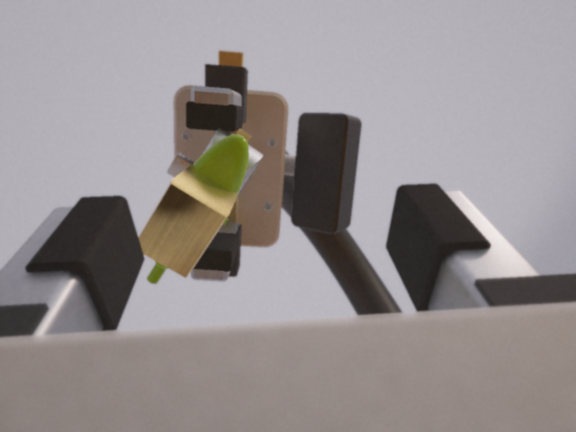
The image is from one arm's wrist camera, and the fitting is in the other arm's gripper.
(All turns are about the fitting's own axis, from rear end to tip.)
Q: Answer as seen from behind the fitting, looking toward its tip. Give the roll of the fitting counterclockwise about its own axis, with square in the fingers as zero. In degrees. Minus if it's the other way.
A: 30
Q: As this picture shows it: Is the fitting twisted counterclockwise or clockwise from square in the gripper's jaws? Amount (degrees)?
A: 30 deg clockwise
